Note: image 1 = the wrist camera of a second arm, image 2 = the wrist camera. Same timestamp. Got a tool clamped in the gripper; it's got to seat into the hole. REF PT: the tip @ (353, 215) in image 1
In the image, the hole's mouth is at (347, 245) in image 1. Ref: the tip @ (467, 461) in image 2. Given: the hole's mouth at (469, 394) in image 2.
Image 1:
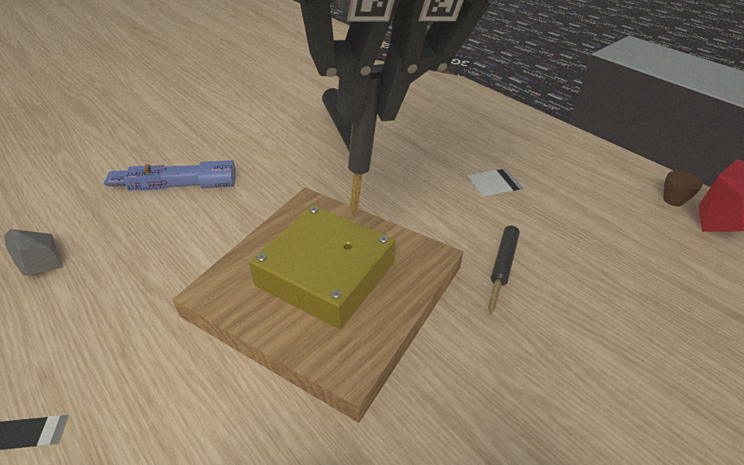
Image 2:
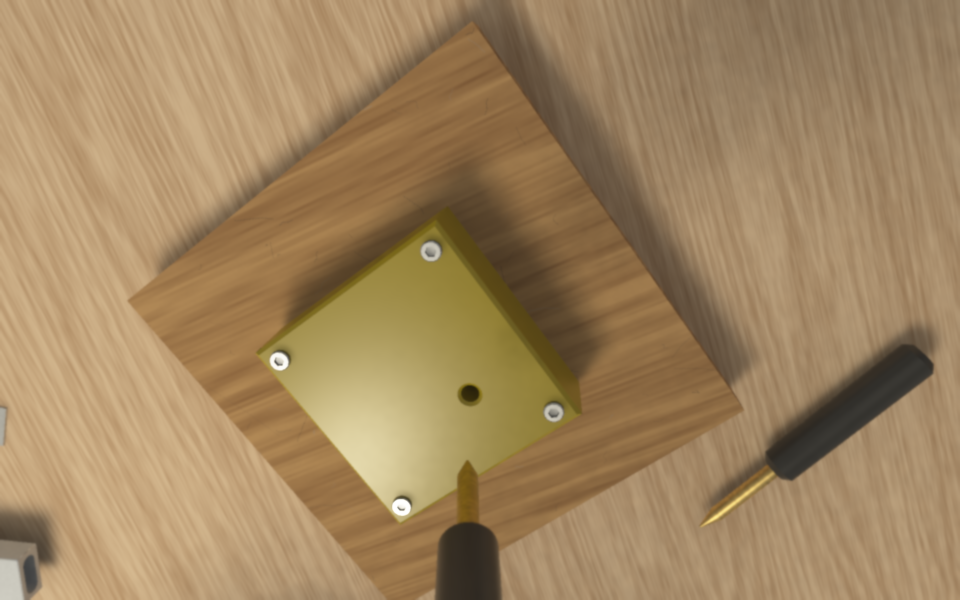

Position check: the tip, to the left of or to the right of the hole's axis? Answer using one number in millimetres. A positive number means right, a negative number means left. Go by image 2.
3
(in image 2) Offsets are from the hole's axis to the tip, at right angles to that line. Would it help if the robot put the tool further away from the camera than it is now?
No
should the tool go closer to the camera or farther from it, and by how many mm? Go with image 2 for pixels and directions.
closer to the camera, 4 mm
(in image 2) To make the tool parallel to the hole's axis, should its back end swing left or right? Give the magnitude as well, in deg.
left, 6.4 deg
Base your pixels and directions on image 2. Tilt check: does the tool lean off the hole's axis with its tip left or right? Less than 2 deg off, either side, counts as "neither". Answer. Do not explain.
left
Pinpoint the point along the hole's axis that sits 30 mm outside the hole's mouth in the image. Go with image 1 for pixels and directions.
(346, 208)
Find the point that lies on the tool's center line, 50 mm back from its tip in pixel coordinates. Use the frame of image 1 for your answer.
(362, 138)
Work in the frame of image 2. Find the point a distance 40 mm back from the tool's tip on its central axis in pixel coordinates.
(468, 574)
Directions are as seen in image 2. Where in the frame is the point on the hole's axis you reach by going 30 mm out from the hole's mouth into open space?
(456, 449)
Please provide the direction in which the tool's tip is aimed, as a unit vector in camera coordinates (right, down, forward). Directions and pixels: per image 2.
[-0.02, -0.30, 0.95]
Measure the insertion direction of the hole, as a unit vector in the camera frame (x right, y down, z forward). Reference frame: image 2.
[0.10, -0.29, 0.95]
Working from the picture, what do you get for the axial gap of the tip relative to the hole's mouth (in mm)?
27 mm
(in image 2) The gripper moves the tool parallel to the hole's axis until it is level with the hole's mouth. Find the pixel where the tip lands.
(478, 409)
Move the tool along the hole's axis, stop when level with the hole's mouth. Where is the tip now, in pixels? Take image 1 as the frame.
(353, 249)
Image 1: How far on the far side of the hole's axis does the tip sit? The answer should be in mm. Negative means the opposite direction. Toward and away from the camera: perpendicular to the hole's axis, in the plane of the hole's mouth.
-3
